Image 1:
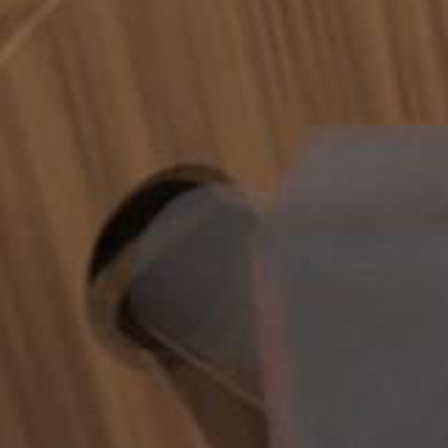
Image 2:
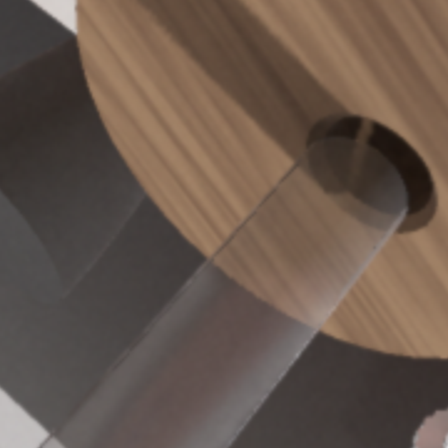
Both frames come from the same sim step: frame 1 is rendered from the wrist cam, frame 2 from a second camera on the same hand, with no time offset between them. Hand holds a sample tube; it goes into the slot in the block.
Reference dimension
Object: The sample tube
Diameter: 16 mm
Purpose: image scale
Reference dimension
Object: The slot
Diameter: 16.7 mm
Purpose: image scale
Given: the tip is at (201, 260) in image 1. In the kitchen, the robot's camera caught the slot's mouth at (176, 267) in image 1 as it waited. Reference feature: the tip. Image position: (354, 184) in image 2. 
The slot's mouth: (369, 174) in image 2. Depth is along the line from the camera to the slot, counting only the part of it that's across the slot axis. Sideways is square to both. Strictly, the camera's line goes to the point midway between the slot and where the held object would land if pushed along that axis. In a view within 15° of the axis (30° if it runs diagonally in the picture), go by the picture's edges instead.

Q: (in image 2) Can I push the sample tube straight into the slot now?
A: No. Tilt the sample tube's tail end 10° farther from the camera, pivoting on its tip. Shift the sample tube 1 mm right and 2 mm closer to the camera. Then slide it straight in.
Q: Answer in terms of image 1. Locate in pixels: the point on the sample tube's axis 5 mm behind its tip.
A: (227, 276)
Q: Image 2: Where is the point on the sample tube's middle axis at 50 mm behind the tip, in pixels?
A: (151, 428)
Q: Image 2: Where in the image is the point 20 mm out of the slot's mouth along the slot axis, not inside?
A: (284, 271)
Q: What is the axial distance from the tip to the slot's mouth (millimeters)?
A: 1 mm
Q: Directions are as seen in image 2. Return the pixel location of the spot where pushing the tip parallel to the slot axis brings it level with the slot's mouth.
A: (360, 177)
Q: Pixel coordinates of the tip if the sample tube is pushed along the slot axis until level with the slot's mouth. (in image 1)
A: (192, 257)
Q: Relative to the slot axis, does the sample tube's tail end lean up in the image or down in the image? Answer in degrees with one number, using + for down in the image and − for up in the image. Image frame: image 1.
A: +8
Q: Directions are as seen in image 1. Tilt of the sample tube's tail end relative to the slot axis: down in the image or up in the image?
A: down
